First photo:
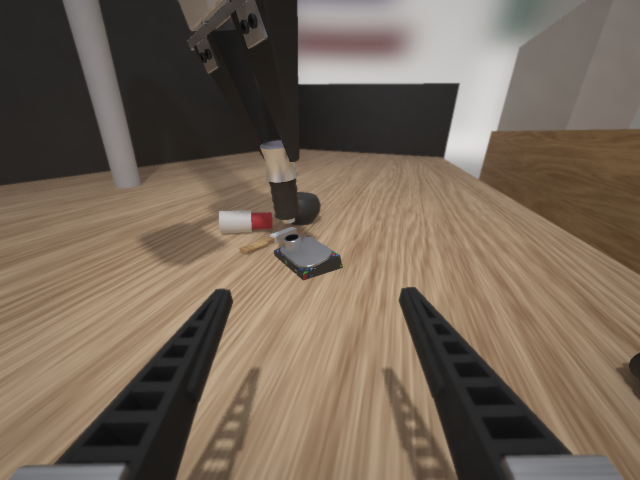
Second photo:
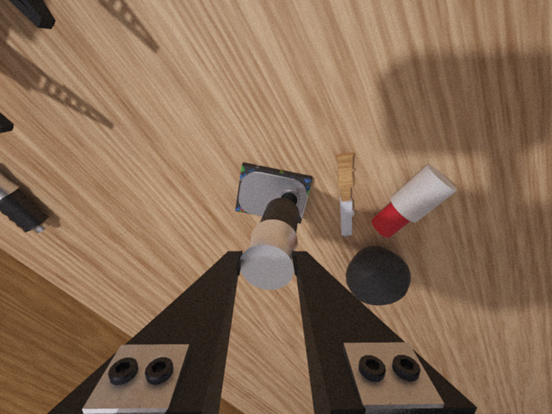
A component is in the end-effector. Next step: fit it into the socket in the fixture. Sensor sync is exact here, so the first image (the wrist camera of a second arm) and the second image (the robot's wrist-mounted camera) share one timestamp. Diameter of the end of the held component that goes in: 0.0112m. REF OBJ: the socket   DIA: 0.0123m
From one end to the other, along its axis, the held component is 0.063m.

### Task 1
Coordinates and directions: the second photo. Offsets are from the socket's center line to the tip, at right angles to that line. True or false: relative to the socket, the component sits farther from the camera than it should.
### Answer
False
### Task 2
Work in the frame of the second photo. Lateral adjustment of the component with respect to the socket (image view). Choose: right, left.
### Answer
Right
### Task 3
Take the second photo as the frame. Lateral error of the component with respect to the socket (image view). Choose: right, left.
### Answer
Left
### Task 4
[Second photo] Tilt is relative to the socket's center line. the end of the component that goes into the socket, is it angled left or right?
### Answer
right
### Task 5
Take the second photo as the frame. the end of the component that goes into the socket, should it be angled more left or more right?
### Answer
left
